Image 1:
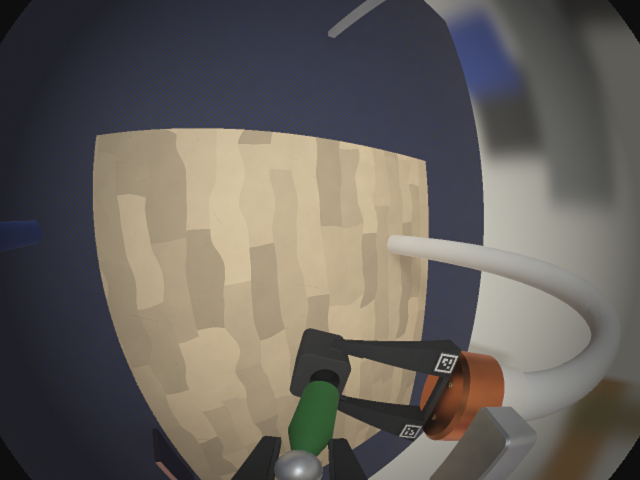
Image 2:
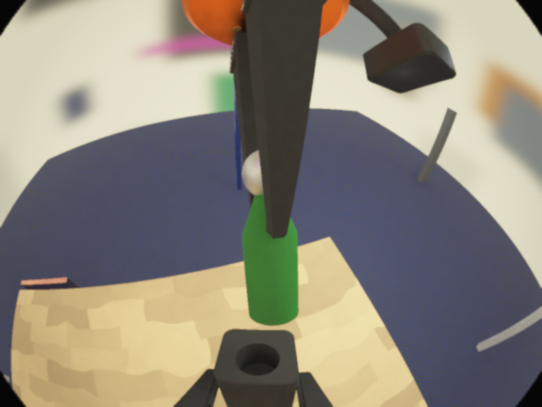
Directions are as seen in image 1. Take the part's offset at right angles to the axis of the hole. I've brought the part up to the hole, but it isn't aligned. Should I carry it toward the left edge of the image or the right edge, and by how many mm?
The right edge, 2.5 mm
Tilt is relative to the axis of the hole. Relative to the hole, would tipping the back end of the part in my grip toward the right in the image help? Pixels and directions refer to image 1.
Yes
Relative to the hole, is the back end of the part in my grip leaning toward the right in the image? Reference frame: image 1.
No
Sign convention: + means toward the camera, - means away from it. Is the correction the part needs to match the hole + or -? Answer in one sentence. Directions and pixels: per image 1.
The correction is -.
